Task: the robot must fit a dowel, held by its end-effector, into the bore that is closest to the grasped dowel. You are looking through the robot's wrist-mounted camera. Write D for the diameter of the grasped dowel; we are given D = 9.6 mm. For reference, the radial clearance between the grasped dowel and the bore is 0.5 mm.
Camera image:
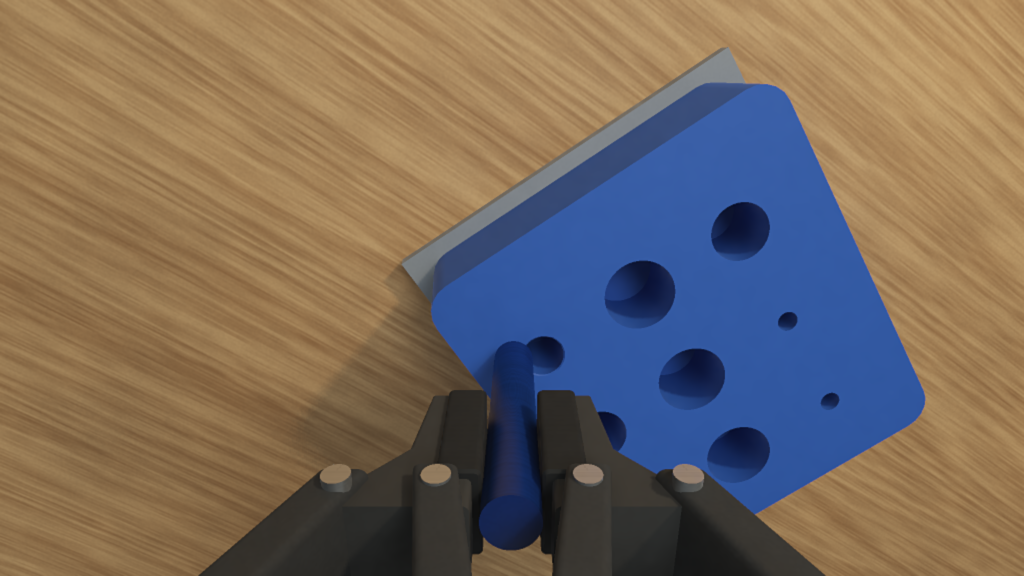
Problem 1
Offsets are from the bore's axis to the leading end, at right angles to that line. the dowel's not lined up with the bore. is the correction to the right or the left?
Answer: to the right

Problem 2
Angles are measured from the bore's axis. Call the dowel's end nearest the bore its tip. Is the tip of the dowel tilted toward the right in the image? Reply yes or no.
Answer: yes

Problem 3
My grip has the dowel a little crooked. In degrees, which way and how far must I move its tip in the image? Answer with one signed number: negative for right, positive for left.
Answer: 5°

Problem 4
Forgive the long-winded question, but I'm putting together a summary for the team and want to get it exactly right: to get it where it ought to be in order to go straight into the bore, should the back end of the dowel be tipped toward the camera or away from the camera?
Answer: Away

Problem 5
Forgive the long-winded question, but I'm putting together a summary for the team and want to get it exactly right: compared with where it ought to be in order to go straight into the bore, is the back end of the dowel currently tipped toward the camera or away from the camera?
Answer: Toward

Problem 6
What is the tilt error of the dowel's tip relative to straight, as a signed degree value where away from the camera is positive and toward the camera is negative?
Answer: +5°
